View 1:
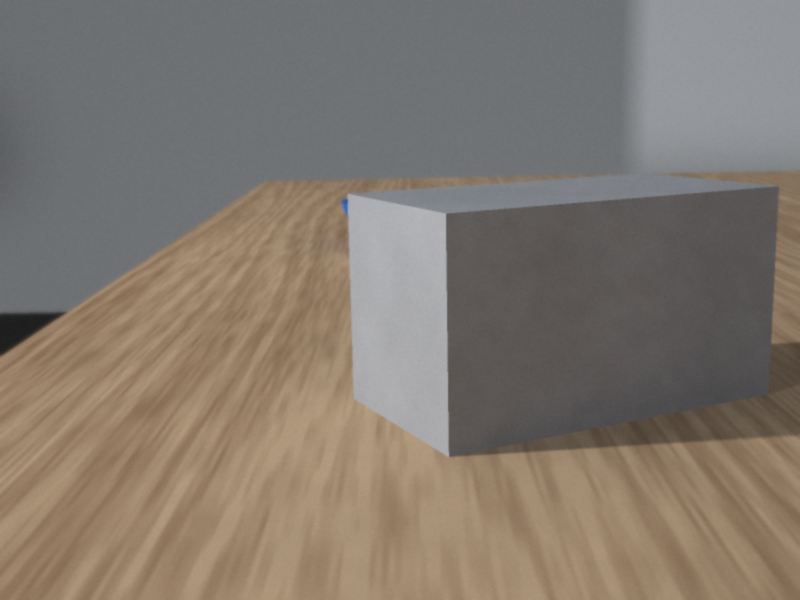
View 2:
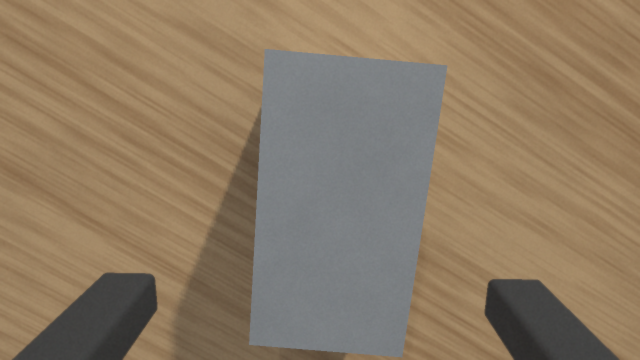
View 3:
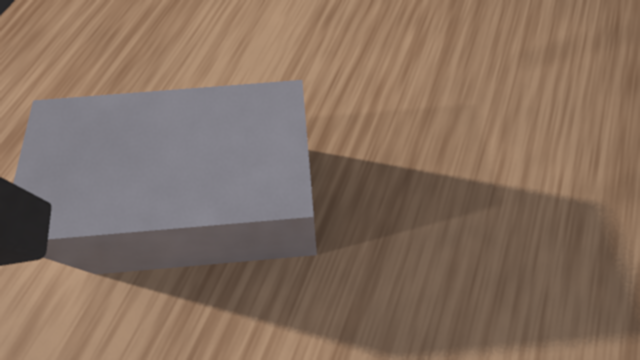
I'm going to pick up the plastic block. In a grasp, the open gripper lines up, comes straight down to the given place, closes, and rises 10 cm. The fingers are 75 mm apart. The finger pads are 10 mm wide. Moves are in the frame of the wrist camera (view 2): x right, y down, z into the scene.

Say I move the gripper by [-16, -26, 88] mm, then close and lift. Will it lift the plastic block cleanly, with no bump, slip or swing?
No
